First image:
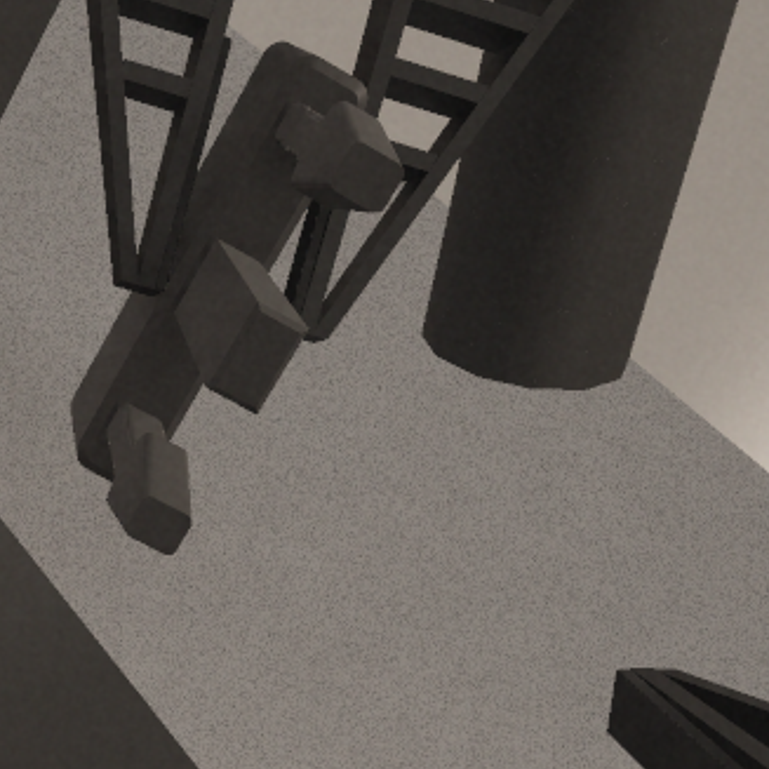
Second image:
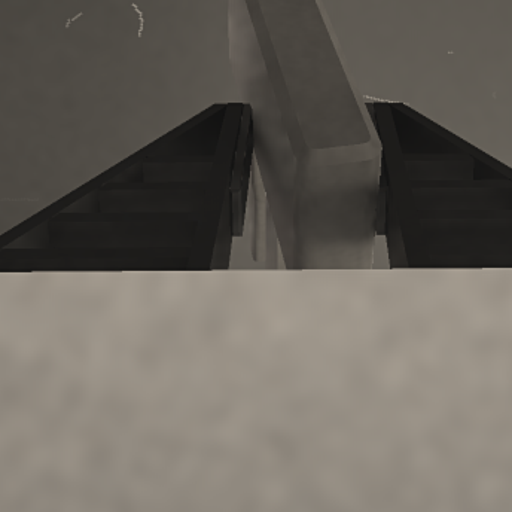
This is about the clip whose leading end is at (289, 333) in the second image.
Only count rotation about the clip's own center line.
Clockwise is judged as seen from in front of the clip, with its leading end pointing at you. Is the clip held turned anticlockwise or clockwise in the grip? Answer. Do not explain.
clockwise
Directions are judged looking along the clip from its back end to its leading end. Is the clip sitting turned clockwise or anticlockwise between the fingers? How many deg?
11.9 degrees anticlockwise
